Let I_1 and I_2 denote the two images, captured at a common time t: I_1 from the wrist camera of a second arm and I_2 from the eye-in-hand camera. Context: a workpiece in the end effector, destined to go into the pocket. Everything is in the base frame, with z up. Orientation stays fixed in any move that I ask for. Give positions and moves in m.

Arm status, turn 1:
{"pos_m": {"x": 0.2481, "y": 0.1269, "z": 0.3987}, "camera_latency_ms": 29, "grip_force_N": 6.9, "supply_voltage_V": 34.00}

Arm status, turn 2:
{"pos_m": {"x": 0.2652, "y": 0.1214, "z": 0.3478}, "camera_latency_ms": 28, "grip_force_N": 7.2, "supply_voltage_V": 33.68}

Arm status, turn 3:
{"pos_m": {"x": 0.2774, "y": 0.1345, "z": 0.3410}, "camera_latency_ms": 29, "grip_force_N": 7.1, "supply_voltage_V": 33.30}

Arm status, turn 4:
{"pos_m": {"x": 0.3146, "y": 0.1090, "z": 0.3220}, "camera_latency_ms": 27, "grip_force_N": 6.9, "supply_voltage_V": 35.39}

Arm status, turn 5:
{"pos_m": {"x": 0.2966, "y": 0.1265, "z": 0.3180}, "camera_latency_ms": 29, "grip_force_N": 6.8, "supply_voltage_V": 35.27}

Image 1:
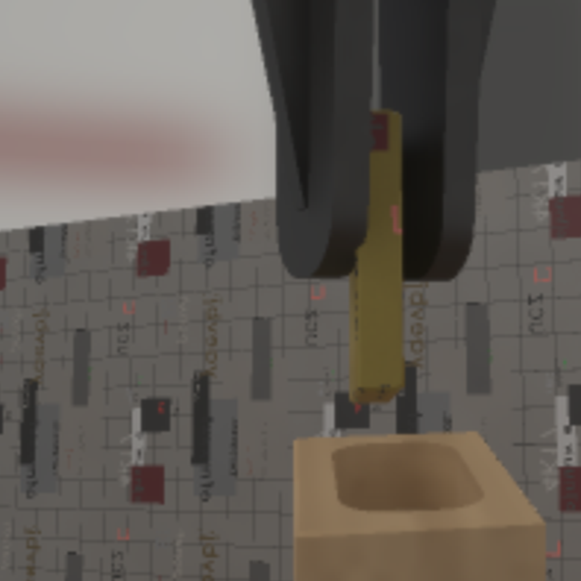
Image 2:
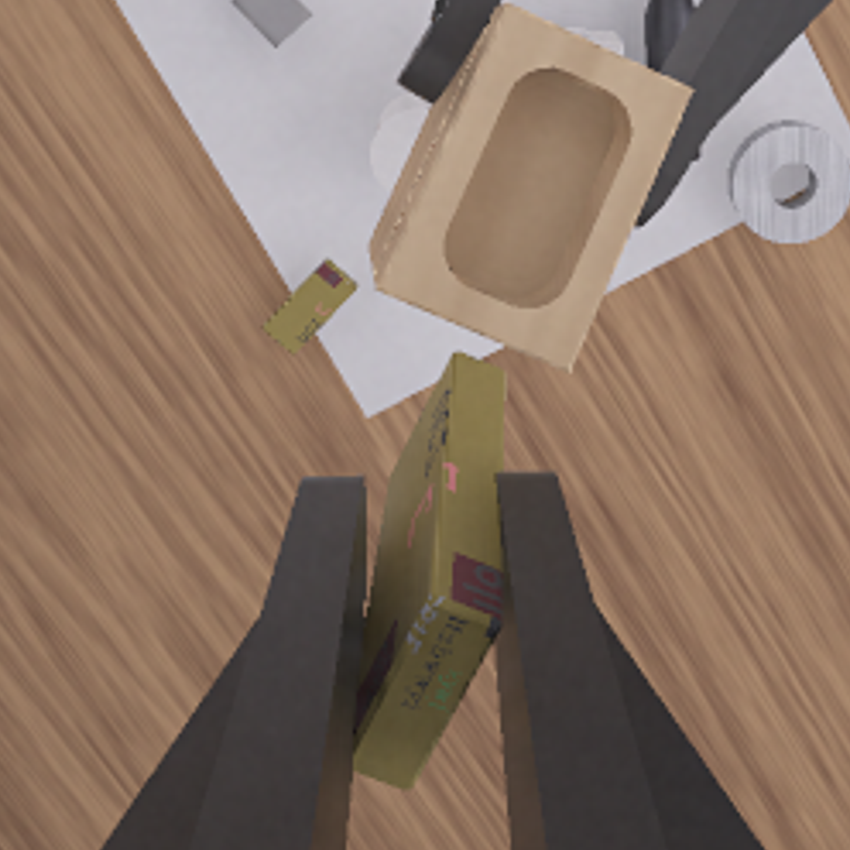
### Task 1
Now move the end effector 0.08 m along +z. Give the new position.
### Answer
{"x": 0.2966, "y": 0.1265, "z": 0.3980}
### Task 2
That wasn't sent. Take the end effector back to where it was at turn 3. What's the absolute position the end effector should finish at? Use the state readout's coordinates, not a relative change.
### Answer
{"x": 0.2774, "y": 0.1345, "z": 0.3410}
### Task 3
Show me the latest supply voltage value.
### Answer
35.27 V
